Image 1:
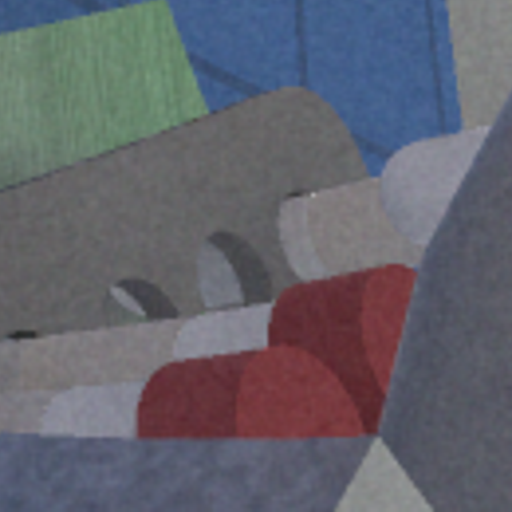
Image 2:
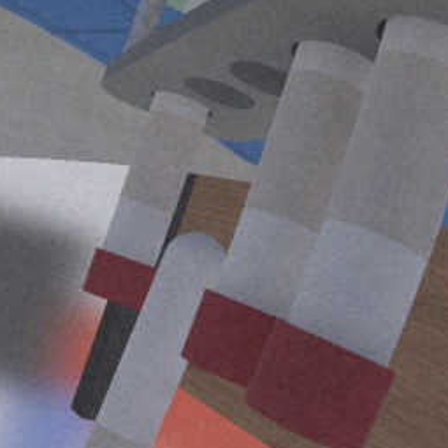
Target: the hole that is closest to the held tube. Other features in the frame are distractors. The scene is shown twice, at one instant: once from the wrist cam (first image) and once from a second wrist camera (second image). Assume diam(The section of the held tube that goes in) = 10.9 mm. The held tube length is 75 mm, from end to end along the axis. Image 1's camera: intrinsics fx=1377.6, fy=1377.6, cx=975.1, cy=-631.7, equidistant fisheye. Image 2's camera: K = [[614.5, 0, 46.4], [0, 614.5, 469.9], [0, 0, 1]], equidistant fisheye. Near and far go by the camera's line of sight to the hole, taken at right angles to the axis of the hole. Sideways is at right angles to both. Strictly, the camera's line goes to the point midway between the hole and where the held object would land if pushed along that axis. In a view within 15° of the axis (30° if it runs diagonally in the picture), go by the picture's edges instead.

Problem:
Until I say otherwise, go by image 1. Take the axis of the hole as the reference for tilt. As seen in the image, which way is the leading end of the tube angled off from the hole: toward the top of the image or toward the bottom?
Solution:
top
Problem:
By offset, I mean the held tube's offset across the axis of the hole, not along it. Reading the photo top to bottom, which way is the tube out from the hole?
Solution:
Toward the top
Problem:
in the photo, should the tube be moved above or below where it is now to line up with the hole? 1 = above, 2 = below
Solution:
2
